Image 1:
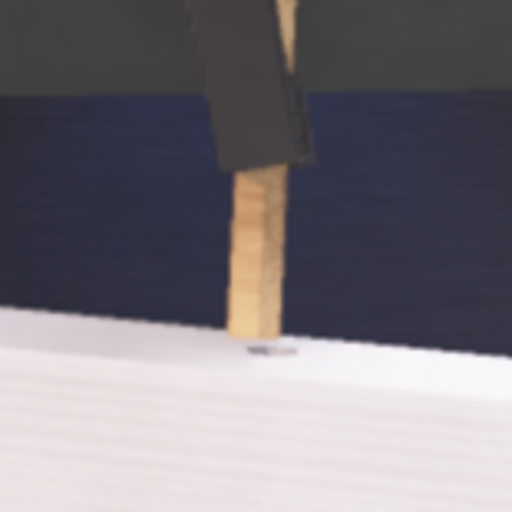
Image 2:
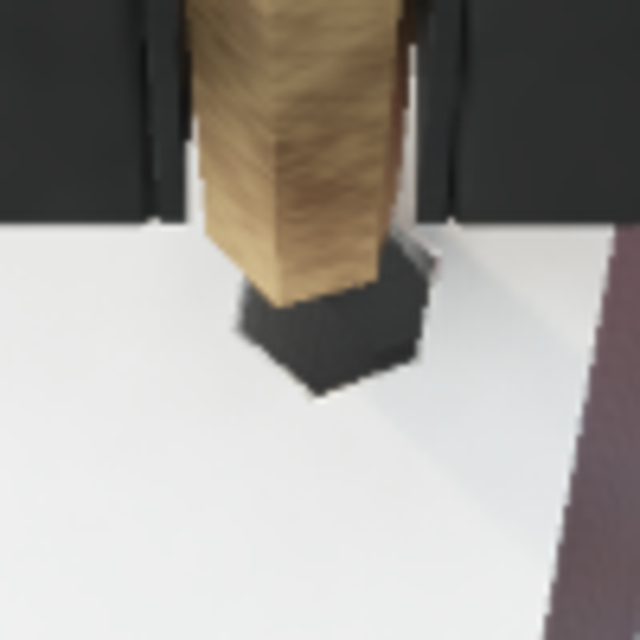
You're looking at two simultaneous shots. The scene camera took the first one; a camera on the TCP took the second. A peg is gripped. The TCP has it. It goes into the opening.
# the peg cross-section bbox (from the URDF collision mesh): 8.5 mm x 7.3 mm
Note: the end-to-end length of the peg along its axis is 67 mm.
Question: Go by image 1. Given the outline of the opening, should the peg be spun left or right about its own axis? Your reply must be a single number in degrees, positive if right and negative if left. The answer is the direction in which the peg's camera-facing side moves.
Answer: 3
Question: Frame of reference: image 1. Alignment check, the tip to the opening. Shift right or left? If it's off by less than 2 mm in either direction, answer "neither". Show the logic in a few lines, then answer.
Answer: Tip at (253, 338), opening at (273, 350)
Gap along the axis ≈ 2.0 mm
Pushed straight in, it lands at (252, 351)
Its miss has a component of 20.9 px left
Scale that way ≈ 6.43 px/mm
Offset = 20.9 / 6.43 = 3.3 mm
Final answer: Right
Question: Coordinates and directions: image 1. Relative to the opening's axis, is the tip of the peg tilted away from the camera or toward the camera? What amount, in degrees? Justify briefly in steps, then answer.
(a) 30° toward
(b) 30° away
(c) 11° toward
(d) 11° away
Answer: If it were straight, the peg would be seen about 78° from end-on
It's seen about 89° from end-on
Its rear end leans 89 - 78 = 11° away from the camera, so its tip points toward the camera
Final answer: c
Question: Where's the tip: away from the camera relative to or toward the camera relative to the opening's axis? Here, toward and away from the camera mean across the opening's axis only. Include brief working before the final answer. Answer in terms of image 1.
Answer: Image 1: tip at (253, 338), opening at (273, 350)
Image 2: tip at (303, 211), opening at (336, 293)
Let g be the gap along the axis, d the offset away from image 1's camera, and s the offset to the right in image 1
s ≈ -3.3 mm
In image 1 it looks 1.8 mm out along the axis: 0.98 g + 0.21 d = 1.8
In image 2 it looks 1.3 mm across the axis (right is positive): 0.83 d - 0.56 s = 1.3
Solving: g = 2.0 mm, d = -0.7 mm
Final answer: Toward
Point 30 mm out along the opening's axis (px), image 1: (280, 161)
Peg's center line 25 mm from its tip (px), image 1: (261, 178)
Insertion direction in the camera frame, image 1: [-0.05, 0.99, 0.16]
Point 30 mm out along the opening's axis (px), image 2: (181, 122)
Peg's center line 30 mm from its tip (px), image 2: (304, 7)
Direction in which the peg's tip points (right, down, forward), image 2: [-0.02, 0.31, 0.95]
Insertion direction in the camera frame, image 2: [0.17, 0.29, 0.94]
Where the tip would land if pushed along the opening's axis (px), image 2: (312, 221)
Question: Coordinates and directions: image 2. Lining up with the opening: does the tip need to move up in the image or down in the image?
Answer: Down
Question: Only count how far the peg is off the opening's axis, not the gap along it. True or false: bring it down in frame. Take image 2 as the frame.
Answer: True
